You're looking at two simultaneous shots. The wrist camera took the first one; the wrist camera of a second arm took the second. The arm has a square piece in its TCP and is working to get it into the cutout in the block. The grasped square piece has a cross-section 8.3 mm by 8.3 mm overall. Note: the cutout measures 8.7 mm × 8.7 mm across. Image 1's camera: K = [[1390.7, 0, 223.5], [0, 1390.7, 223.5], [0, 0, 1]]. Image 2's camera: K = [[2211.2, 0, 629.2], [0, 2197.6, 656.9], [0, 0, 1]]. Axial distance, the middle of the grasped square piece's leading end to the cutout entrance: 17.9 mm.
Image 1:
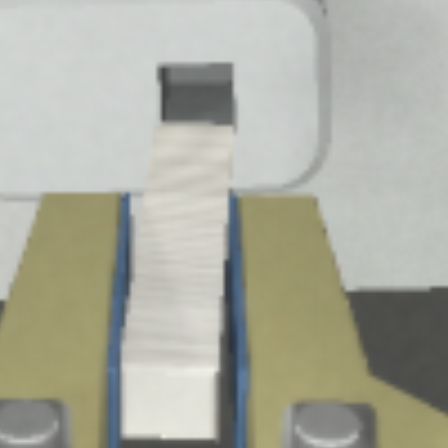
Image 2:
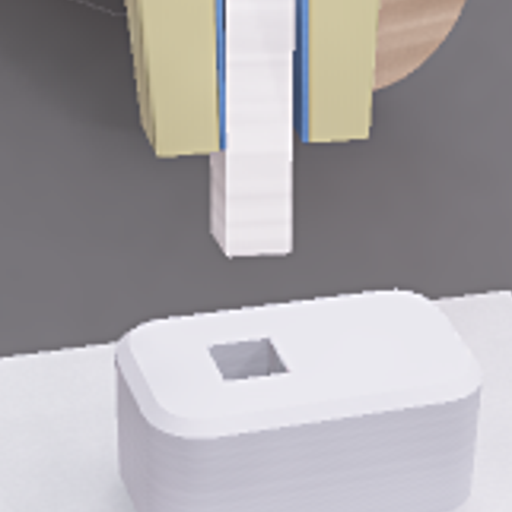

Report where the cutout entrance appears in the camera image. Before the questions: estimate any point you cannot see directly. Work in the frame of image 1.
x=197, y=99

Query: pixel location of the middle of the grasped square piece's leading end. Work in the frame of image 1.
x=194, y=154

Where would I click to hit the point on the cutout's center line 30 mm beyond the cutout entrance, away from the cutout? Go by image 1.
x=191, y=208

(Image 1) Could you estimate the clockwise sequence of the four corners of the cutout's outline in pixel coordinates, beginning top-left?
x=159, y=66, x=232, y=63, x=235, y=132, x=163, y=134

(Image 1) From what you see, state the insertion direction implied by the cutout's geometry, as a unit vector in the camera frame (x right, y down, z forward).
[0.00, -0.44, 0.90]

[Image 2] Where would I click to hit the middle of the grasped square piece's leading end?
x=250, y=244

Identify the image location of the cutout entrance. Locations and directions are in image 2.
x=247, y=358

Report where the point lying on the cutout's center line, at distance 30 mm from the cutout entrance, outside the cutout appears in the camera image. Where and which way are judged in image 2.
x=250, y=158

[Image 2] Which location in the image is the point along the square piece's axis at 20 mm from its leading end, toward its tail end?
x=251, y=92

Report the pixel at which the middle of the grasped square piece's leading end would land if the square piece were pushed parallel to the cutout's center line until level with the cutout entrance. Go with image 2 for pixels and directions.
x=248, y=360

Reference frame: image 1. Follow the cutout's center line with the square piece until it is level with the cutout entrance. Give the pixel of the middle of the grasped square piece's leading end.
x=197, y=94

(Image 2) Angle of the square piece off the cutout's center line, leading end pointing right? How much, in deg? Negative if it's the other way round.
0.6

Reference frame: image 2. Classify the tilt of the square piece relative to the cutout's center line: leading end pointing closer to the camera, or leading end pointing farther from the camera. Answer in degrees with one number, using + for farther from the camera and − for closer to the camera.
-9.5

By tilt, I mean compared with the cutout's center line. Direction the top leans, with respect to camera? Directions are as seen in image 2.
Away from the camera.

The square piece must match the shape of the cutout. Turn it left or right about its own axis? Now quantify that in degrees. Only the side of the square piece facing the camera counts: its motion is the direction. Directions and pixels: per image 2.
3.5° right

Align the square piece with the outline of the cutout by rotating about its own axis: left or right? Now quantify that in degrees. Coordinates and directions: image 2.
3.5° right
